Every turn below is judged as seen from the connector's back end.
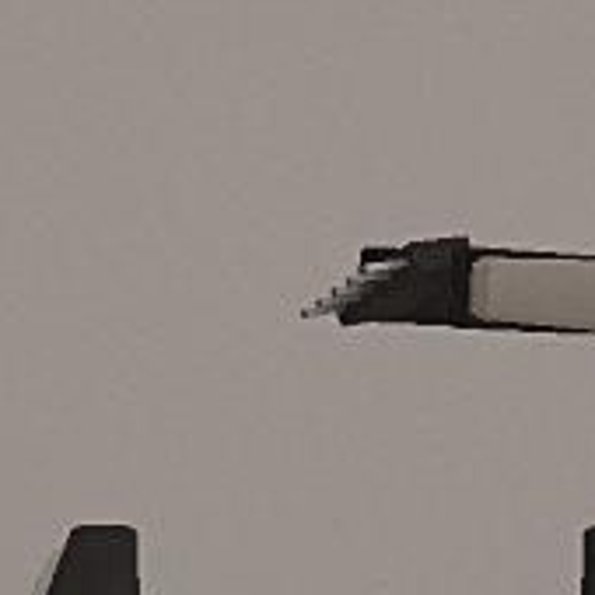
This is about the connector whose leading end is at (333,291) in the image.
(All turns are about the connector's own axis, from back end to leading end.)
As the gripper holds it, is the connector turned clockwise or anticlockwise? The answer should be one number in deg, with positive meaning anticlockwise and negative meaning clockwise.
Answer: -26
